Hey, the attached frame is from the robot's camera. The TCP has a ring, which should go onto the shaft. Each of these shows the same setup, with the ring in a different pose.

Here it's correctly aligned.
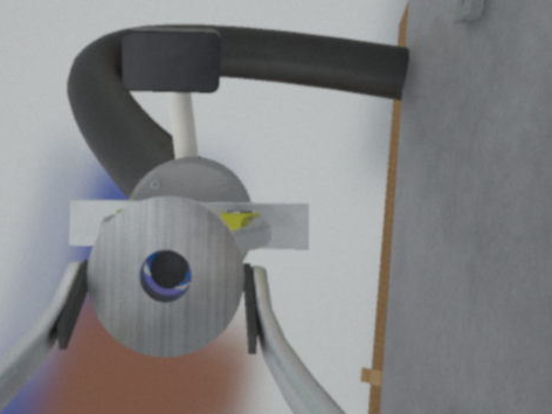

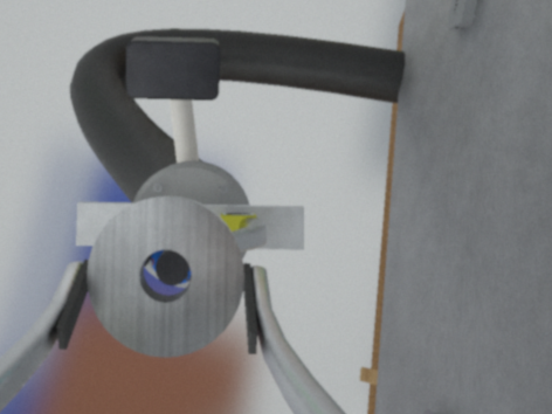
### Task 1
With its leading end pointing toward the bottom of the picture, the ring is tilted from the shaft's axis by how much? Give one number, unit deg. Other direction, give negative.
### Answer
0
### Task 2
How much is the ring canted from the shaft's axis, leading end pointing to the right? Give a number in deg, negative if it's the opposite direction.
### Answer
0
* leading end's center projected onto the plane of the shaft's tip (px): (172, 261)

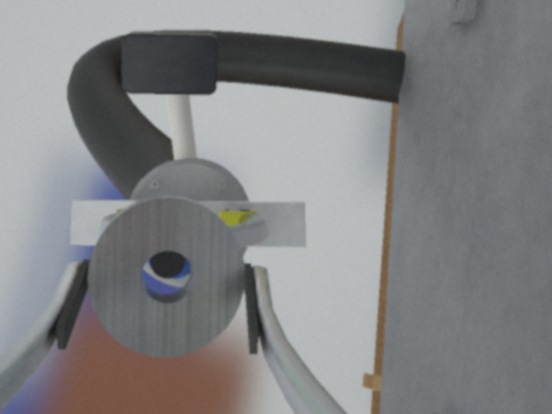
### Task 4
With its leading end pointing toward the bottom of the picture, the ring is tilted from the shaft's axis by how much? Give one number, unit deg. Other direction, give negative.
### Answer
-3
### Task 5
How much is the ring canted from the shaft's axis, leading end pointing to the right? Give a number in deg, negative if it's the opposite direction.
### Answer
-8
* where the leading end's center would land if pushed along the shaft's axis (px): (167, 266)

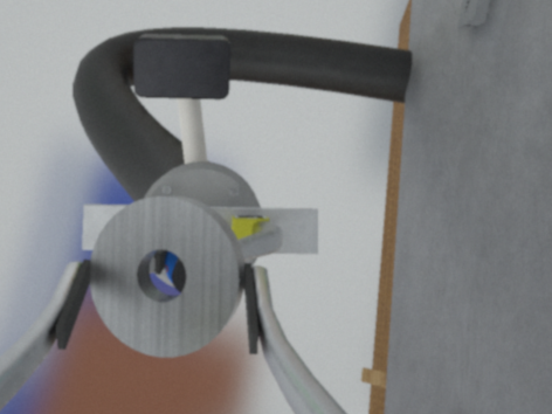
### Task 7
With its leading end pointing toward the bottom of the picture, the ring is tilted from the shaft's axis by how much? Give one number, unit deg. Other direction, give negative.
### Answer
0
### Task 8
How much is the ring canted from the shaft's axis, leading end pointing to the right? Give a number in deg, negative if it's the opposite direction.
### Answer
14
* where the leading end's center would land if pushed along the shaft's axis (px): (174, 267)

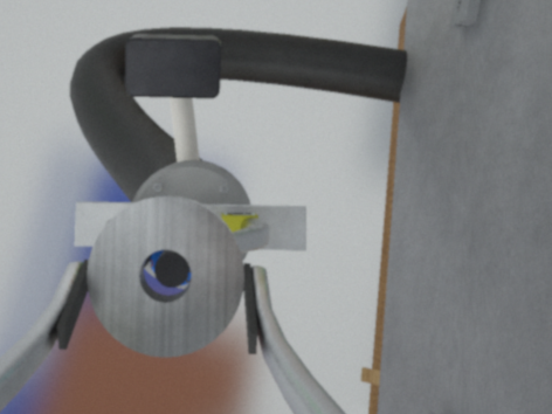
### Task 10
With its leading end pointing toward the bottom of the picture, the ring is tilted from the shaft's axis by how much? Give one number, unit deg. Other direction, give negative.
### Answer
0
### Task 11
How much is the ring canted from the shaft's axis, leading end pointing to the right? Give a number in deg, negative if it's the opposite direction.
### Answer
0
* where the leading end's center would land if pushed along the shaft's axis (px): (171, 264)

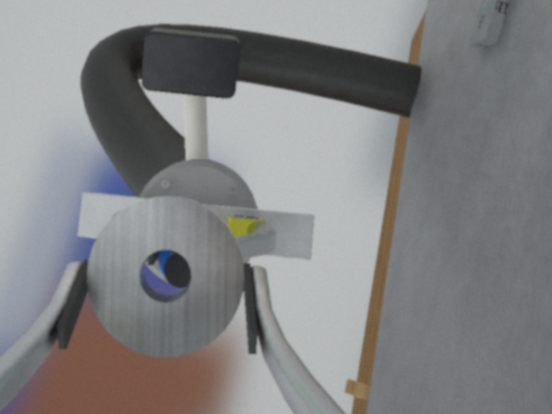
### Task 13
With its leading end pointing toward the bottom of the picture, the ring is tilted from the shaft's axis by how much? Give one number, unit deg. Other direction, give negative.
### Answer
0
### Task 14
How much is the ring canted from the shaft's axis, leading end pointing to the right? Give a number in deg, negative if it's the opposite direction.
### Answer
0
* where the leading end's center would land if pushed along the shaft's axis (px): (170, 266)

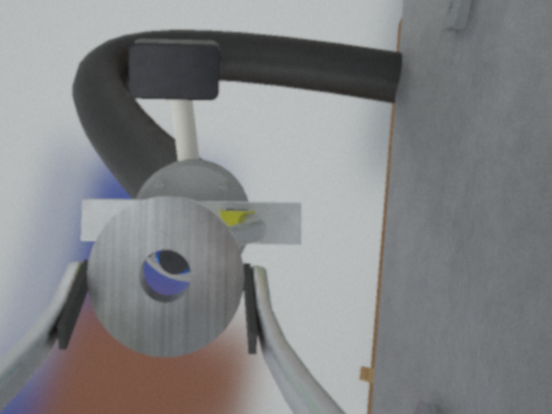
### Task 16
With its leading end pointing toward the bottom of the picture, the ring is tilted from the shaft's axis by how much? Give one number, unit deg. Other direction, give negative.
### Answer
0
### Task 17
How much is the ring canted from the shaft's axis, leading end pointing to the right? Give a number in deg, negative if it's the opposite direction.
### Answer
0
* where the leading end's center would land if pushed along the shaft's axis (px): (174, 256)

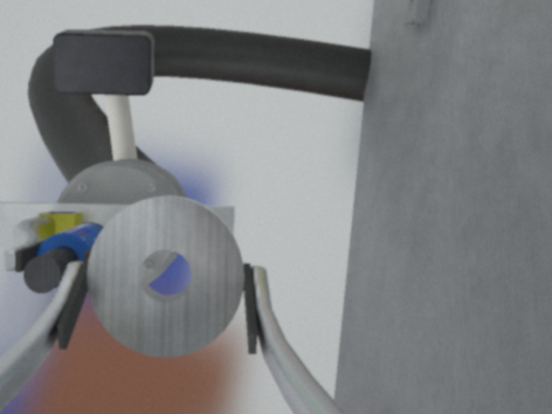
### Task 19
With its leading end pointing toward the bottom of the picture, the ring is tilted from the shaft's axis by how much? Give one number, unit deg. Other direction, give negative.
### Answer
0
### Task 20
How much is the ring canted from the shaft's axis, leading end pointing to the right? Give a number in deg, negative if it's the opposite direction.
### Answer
1
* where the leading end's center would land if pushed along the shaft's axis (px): (168, 269)
